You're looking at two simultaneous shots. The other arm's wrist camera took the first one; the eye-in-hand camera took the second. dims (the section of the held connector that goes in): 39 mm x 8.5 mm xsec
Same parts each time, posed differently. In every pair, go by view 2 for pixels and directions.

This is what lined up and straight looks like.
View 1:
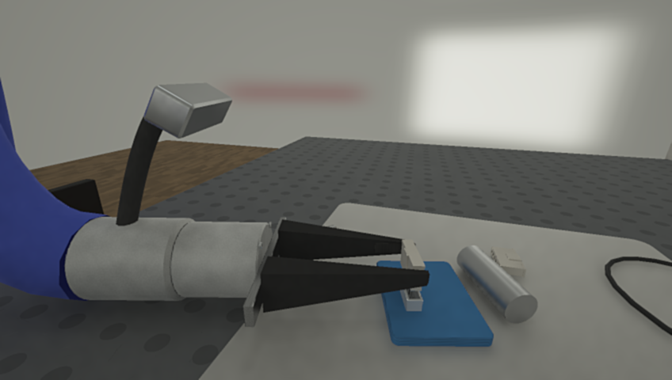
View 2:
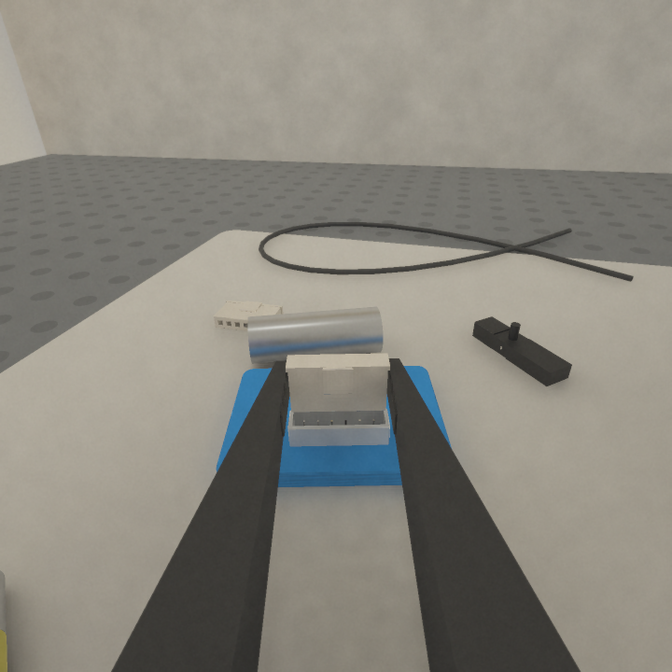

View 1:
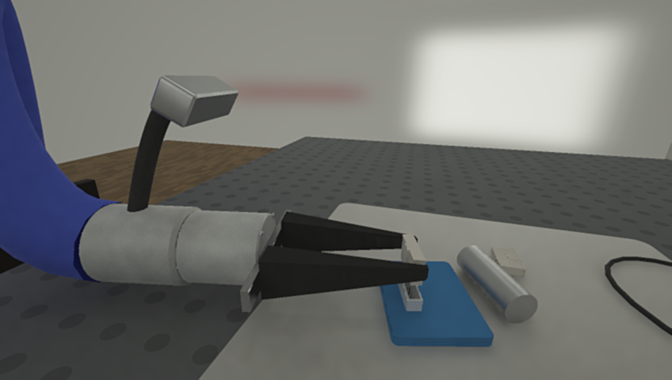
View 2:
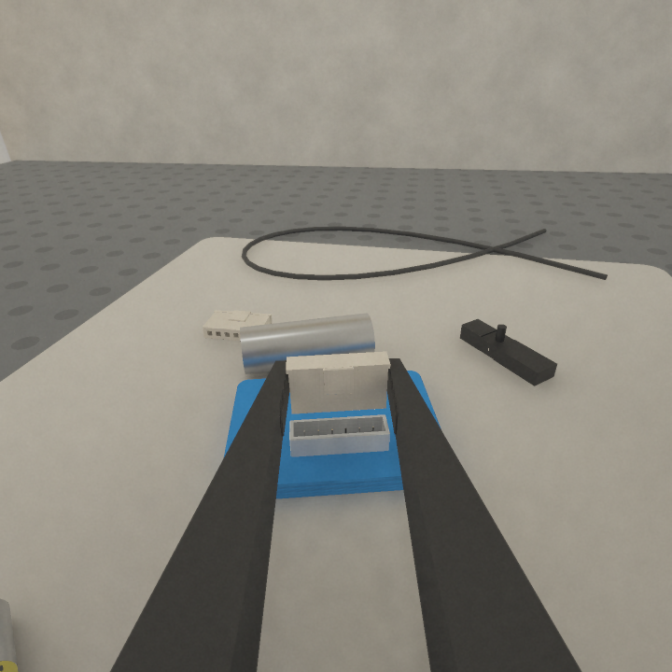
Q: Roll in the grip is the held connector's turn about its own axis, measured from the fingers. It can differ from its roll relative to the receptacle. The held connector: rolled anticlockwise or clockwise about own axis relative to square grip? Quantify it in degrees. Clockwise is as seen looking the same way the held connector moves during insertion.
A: Anticlockwise, 4 degrees
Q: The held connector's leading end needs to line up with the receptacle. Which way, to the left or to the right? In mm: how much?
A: 0.0 mm
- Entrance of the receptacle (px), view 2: (339, 426)
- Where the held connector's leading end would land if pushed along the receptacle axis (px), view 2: (338, 426)
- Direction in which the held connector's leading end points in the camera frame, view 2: [0.02, 0.86, 0.51]

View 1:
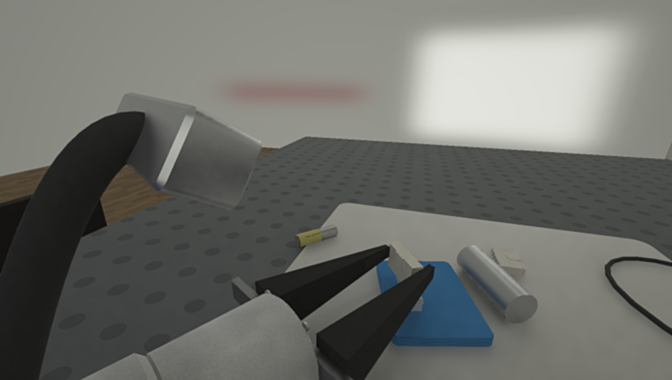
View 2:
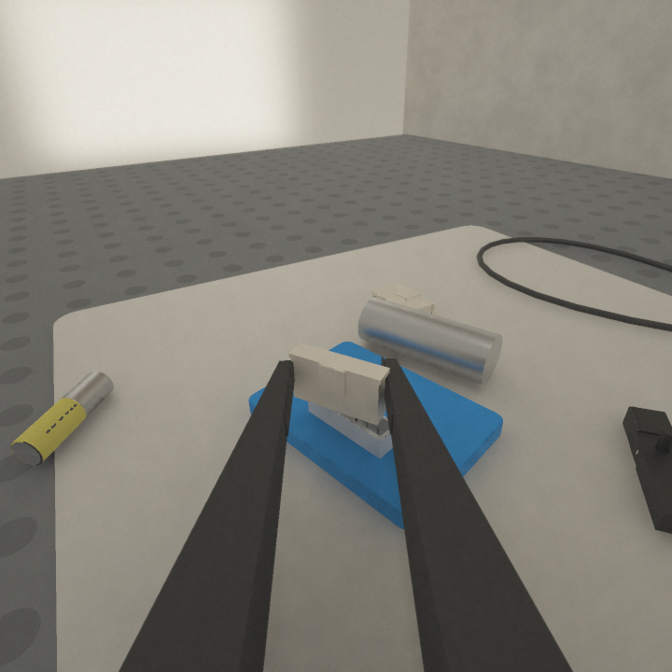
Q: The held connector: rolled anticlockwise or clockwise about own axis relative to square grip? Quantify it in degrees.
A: Clockwise, 29 degrees
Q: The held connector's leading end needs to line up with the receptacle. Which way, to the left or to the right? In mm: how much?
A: Right, 5.3 mm
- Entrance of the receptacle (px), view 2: (351, 408)
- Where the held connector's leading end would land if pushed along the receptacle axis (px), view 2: (338, 412)
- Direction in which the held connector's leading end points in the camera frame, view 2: [0.02, 0.86, 0.50]
